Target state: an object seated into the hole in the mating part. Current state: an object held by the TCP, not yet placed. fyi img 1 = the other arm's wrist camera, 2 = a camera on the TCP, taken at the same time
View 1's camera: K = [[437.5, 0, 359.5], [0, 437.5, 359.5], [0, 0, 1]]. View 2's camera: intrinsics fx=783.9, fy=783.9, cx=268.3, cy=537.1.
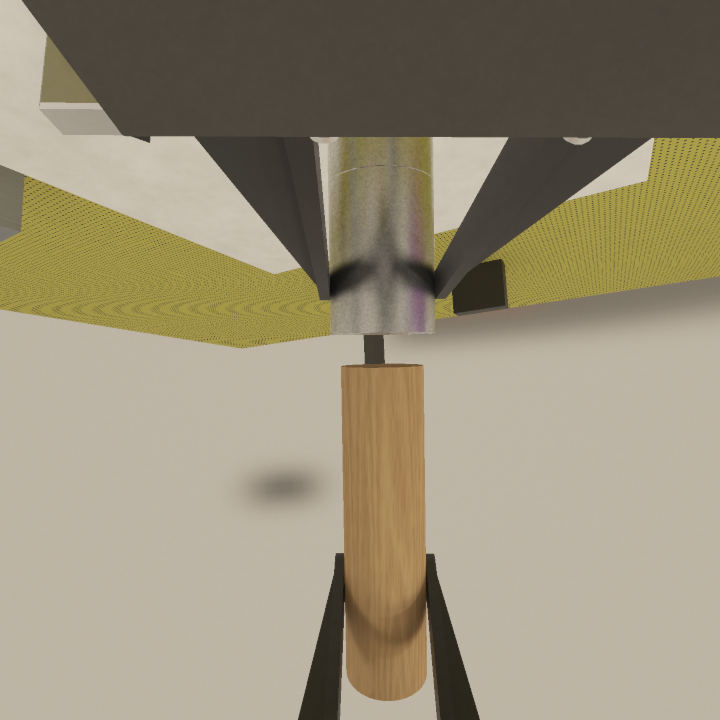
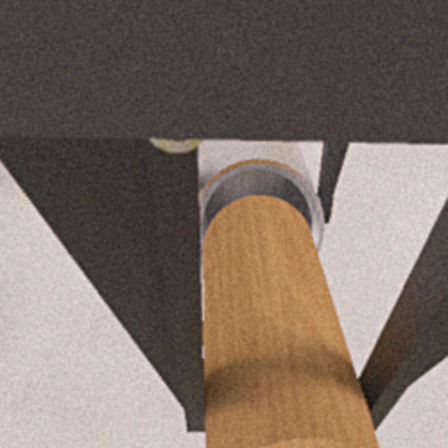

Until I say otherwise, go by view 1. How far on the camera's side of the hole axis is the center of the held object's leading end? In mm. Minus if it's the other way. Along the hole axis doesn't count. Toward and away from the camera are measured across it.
-2
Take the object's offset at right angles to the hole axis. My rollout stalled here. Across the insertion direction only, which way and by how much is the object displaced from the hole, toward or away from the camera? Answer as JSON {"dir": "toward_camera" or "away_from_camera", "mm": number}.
{"dir": "away_from_camera", "mm": 2}
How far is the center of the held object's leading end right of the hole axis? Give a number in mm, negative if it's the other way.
0
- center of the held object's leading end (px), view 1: (382, 365)
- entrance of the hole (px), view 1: (382, 333)
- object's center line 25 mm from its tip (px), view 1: (383, 431)
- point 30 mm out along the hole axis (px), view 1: (383, 413)
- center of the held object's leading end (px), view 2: (258, 253)
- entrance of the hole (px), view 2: (257, 230)
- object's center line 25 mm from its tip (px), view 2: (264, 290)
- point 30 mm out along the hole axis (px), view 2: (264, 270)
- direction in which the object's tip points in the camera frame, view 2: [-0.07, -0.64, 0.76]
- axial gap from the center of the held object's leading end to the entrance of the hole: 12 mm
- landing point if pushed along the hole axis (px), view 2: (256, 238)
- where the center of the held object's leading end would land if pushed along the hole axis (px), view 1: (381, 333)
